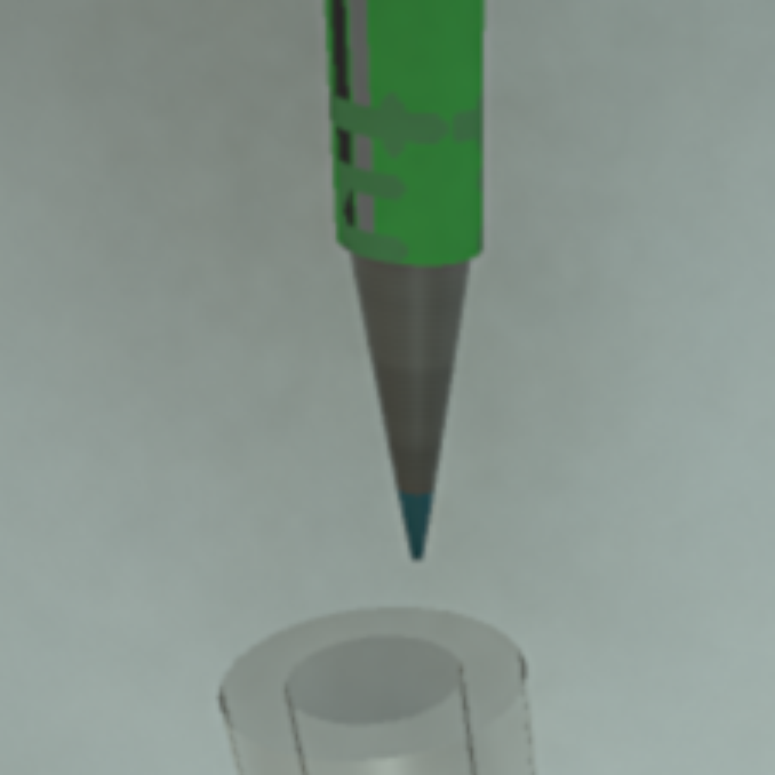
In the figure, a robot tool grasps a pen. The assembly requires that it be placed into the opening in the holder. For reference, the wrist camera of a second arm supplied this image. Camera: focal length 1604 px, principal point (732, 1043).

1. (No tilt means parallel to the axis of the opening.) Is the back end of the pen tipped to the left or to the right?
right

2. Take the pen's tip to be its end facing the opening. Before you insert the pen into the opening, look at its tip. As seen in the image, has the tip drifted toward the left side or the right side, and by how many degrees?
The left side, 6 degrees

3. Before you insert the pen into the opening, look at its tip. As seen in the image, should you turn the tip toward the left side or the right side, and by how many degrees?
The right side, 6 degrees

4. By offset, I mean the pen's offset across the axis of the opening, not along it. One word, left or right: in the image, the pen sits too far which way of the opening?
right

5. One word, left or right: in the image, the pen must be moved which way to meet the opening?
left

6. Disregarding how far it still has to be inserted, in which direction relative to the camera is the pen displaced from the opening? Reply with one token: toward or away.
away

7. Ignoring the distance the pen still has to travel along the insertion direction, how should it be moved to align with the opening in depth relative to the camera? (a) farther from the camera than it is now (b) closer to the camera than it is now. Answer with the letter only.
b

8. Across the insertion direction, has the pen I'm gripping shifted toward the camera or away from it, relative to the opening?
It has shifted away from the camera.
